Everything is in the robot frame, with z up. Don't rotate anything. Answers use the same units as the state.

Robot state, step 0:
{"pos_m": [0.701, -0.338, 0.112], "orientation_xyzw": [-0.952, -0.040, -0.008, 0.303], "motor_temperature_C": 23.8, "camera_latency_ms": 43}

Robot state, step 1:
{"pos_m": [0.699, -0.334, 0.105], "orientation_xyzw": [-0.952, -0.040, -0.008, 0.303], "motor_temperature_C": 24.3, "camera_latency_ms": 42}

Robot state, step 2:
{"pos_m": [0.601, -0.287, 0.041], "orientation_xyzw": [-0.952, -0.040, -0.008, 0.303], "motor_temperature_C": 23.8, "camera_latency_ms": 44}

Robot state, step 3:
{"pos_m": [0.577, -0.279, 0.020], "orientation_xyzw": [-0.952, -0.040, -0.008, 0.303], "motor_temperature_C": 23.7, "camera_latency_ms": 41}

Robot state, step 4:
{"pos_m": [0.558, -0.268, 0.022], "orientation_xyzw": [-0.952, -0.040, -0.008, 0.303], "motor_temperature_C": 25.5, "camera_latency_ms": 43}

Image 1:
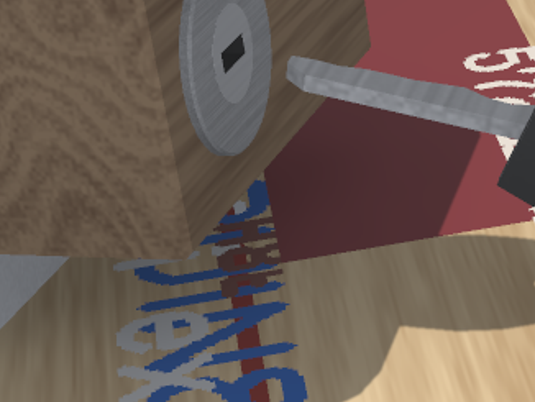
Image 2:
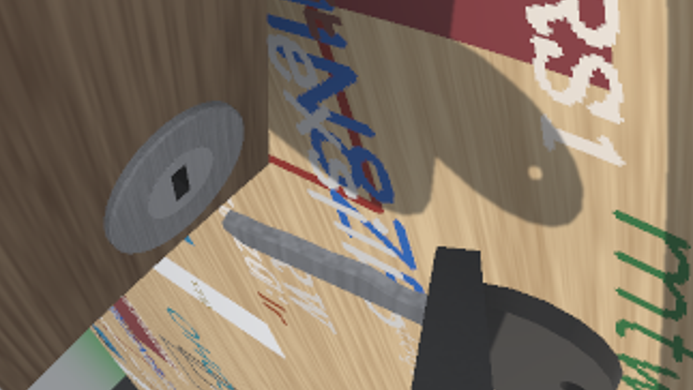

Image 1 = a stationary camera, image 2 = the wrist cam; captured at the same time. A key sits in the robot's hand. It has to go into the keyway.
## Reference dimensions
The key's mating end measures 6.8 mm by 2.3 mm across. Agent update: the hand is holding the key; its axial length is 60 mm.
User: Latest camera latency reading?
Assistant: 43 ms

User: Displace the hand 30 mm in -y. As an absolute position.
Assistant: [0.558, -0.298, 0.022]
